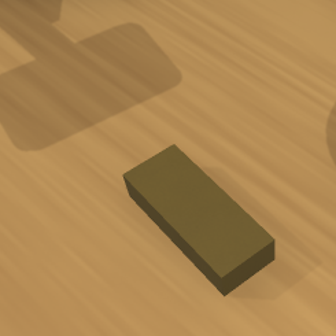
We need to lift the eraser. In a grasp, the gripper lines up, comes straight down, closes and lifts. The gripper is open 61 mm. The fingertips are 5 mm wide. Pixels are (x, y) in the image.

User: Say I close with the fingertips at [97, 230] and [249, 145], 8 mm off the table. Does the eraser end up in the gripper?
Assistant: Yes
